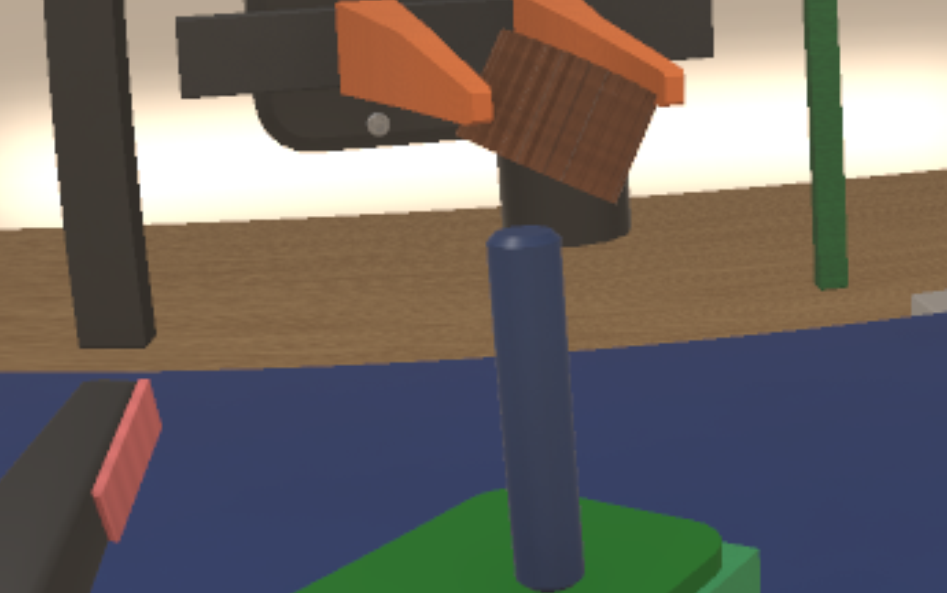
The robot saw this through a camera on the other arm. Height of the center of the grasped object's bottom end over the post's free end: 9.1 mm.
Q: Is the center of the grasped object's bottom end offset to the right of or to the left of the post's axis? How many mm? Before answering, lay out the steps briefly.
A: Lower end at (535, 169), post at (522, 231)
Gap along the axis ≈ 9.1 mm
Pushed straight on, it lands at (539, 229)
Its miss has a component of 16.7 px right
Scale that way ≈ 6.71 px/mm
Offset = 16.7 / 6.71 = 2.5 mm
=> 2.5 mm right
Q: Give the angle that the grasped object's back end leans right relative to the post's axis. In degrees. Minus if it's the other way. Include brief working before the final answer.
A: Lower end at (535, 169)
10 mm back along its center line: (562, 107)
If it were straight, that would be at (531, 102)
The difference has a component of 30.7 px right
At about 6.75 px/mm, that's 30.7 / 6.75 = 4.5 mm
Its back end leans asin(4.5 / 10) = 27° that way, so its lower end points left
=> 27
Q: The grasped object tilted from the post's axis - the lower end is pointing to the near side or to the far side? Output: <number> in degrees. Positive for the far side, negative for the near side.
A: -8
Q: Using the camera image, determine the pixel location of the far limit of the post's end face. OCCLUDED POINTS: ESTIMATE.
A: (522, 225)
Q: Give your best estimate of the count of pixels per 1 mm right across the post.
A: 6.7
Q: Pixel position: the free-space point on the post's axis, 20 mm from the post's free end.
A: (513, 98)
